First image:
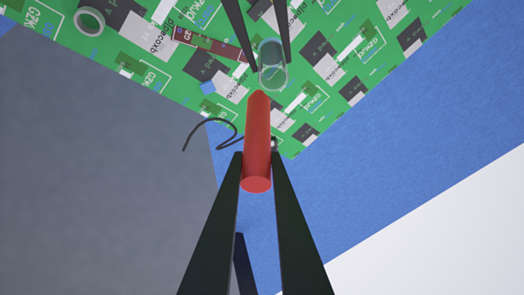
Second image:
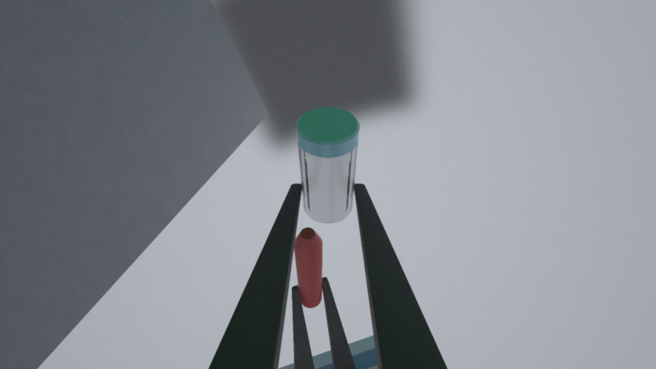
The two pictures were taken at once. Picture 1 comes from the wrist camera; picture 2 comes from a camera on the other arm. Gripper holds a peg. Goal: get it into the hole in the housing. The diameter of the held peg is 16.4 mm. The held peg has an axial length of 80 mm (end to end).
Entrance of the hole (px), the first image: [273, 78]
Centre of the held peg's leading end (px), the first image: [258, 93]
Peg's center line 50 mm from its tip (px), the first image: [257, 143]
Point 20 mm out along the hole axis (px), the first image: [274, 93]
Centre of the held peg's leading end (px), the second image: [307, 233]
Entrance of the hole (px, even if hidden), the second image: [327, 203]
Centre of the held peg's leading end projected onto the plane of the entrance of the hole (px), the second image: [305, 209]
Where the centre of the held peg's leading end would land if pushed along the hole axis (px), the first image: [258, 78]

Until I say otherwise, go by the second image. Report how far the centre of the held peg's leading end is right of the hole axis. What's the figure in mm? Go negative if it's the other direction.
-11.2

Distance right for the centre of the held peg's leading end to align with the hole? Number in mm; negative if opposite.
+11.2

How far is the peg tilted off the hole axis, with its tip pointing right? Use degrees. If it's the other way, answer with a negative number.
+1

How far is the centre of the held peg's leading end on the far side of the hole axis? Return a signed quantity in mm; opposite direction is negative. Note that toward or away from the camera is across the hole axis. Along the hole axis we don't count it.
-2.9

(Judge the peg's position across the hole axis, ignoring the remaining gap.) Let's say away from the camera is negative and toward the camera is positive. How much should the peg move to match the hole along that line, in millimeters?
-2.9 mm

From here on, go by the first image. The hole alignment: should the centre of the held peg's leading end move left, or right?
Right

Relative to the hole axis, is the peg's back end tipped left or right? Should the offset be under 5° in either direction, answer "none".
none
